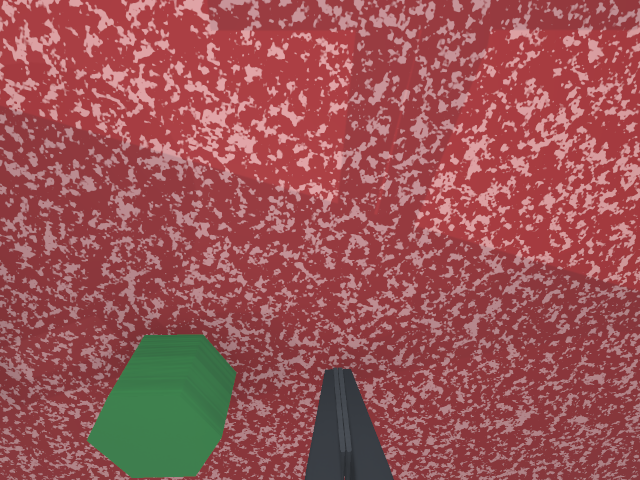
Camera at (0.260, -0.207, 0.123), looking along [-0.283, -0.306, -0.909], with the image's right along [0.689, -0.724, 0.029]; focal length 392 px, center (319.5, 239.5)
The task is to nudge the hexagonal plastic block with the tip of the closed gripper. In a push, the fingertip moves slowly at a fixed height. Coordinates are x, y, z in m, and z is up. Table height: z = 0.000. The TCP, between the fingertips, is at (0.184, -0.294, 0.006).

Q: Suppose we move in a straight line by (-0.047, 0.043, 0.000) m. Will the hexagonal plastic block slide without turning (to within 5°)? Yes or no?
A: No

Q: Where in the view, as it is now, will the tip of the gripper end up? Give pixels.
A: (176, 393)

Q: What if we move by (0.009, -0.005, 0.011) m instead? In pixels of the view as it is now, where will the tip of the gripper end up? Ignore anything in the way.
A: (365, 396)
